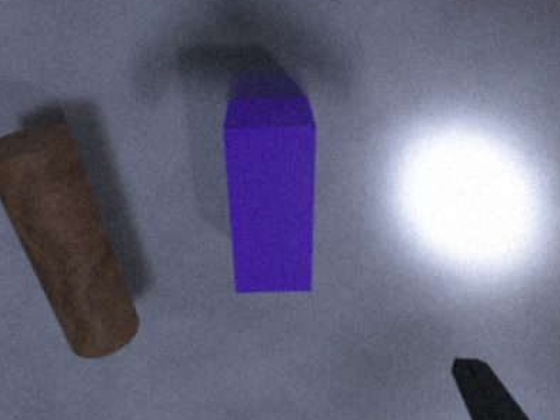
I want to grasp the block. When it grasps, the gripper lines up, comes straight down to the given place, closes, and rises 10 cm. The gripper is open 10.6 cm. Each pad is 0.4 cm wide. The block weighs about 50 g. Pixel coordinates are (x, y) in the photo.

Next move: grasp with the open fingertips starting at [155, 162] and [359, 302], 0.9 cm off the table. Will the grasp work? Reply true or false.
false
